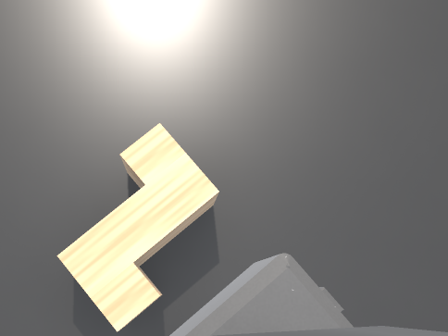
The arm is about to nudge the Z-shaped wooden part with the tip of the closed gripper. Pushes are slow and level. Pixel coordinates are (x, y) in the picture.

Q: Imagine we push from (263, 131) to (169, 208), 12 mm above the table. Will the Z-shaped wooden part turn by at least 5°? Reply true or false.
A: false
